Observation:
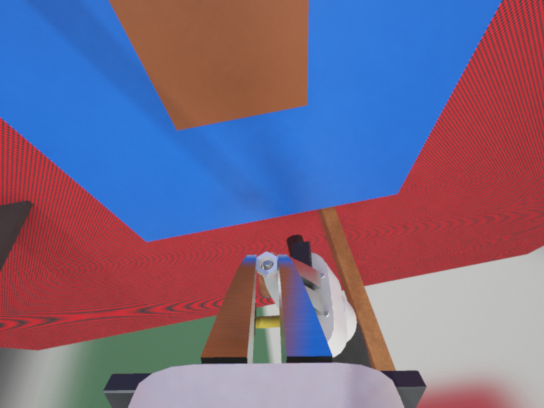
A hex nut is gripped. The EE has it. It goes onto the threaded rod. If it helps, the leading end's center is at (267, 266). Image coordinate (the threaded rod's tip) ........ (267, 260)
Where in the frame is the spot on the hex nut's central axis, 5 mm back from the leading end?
(266, 263)
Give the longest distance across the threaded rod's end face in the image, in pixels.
11 px
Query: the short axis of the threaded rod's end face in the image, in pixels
11 px
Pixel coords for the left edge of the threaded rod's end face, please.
(261, 260)
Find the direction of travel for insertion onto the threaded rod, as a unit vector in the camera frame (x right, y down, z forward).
[-0.02, 0.56, 0.83]
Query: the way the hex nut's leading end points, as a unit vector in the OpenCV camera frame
[0.11, 0.56, 0.82]
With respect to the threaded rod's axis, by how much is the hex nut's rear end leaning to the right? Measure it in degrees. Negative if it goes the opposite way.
-7.2
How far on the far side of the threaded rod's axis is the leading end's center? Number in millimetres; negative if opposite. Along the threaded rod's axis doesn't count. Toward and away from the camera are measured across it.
-8.0
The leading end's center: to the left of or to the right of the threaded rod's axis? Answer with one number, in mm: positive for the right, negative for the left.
+0.5
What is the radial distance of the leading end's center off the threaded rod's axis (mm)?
8.0 mm
